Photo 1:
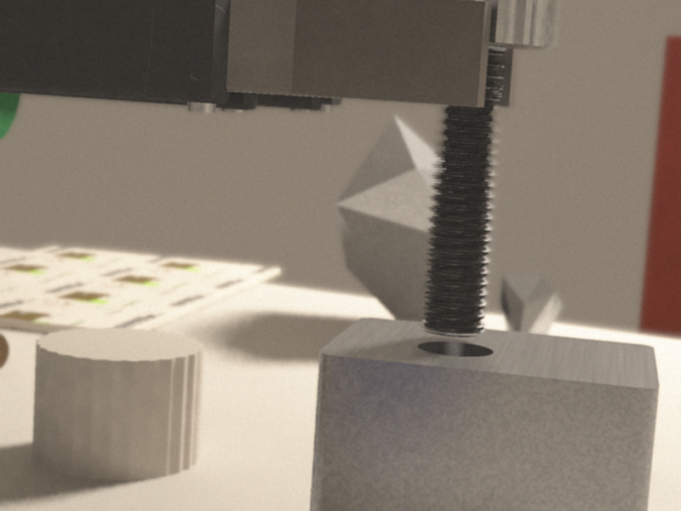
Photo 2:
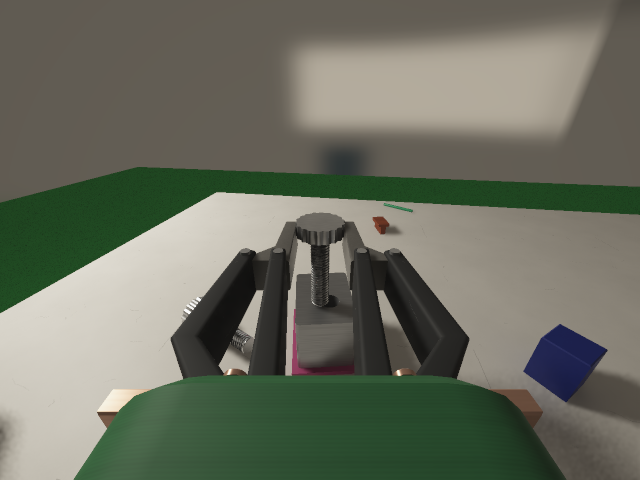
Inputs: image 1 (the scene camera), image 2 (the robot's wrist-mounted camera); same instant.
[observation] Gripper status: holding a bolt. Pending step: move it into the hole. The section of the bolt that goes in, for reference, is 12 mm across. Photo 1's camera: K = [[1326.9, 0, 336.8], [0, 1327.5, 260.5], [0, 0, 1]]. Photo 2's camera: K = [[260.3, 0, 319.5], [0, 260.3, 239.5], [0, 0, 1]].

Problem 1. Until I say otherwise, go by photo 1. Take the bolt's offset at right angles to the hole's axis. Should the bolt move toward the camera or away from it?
toward
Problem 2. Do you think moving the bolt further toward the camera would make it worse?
No
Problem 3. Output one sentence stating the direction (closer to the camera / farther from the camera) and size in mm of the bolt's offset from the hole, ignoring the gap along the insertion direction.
The bolt is 6.9 mm farther from the camera.
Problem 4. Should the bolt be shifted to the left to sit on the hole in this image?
No
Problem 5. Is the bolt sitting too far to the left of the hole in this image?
Yes
